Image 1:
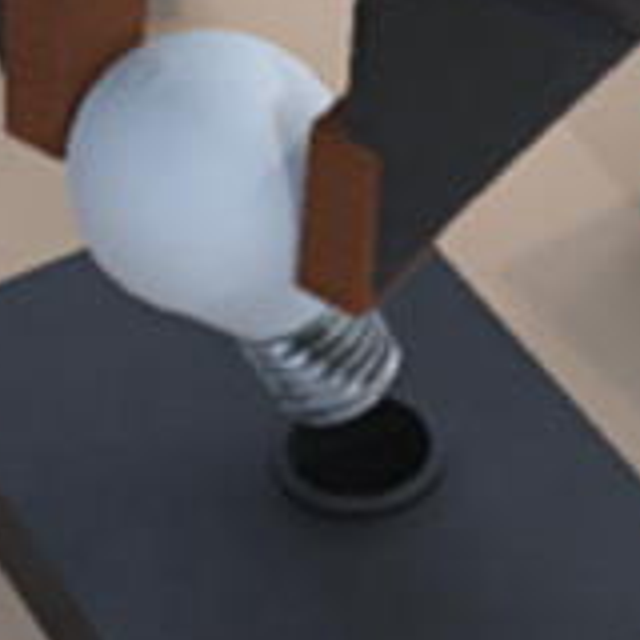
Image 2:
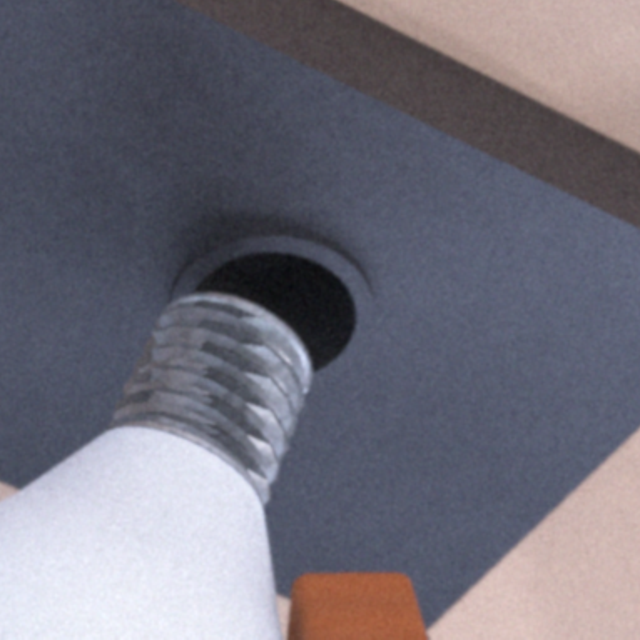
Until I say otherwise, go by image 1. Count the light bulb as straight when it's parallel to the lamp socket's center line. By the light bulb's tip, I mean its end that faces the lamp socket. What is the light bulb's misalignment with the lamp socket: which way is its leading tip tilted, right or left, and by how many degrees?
Right, 22 degrees
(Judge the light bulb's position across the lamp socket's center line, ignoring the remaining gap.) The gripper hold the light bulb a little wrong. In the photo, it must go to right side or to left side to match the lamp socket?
Right side
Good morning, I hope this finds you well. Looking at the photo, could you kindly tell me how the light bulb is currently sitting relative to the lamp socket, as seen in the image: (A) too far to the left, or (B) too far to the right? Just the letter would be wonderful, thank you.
A
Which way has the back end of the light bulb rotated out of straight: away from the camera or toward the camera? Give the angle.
Away from the camera, 2°
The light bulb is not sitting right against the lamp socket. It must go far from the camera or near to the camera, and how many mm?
Near to the camera, by 4 mm.
